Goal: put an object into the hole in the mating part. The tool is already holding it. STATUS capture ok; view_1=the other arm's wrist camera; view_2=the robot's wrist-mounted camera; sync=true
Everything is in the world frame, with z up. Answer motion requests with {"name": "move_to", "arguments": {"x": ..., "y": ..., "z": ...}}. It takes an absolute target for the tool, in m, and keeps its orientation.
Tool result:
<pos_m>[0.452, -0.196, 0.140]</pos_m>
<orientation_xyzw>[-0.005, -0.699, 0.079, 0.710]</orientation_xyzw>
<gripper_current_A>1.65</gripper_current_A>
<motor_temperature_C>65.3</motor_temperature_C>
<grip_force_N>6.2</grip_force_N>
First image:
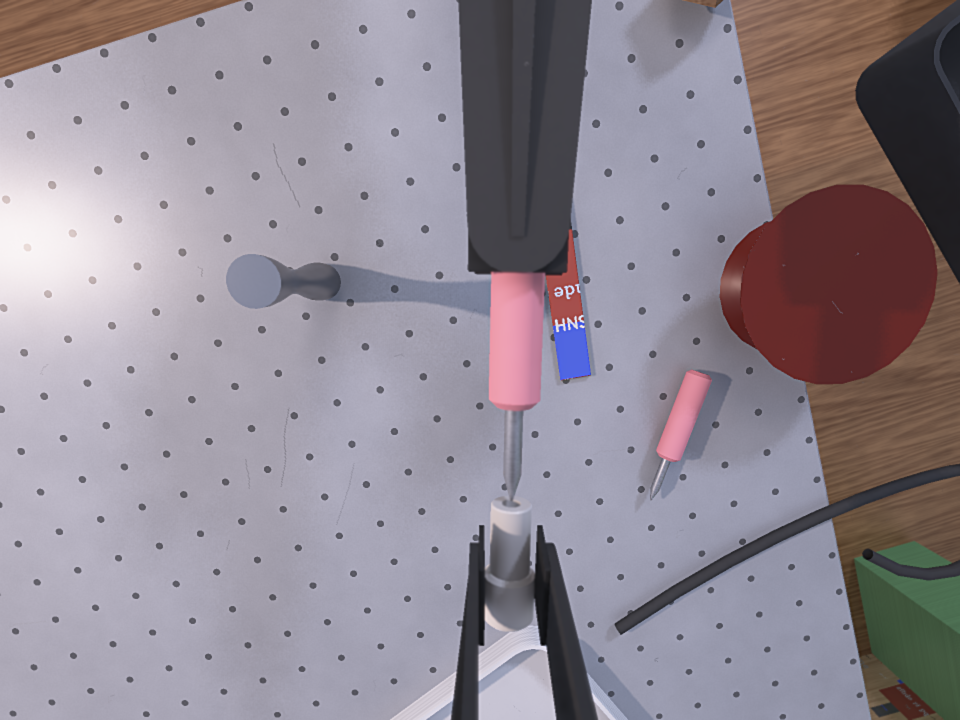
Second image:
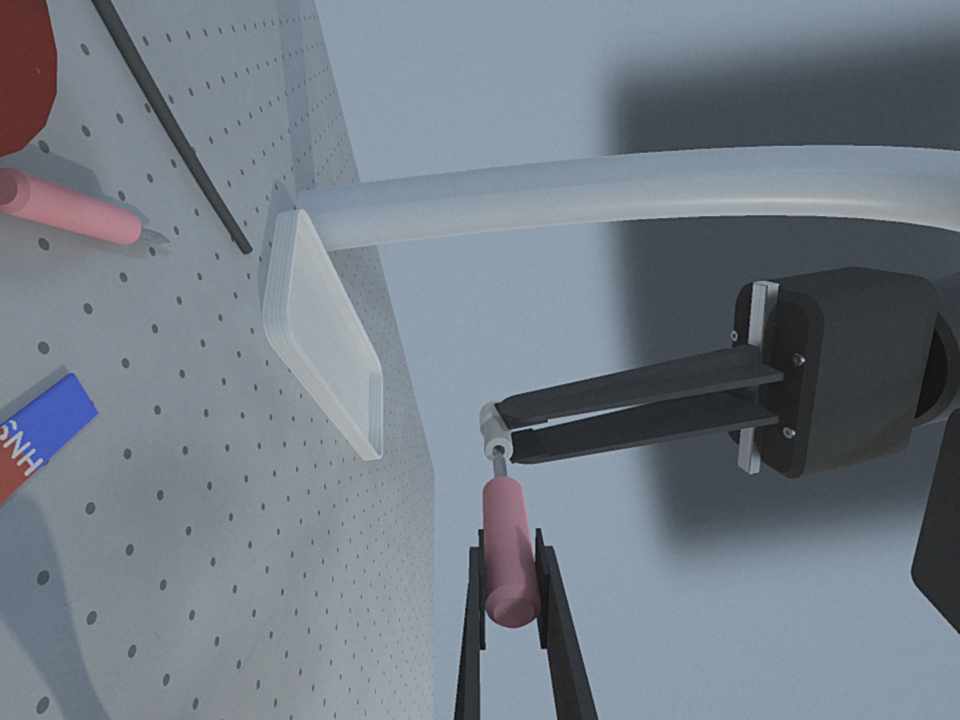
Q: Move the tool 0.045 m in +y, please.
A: {"name": "move_to", "arguments": {"x": 0.452, "y": -0.151, "z": 0.140}}
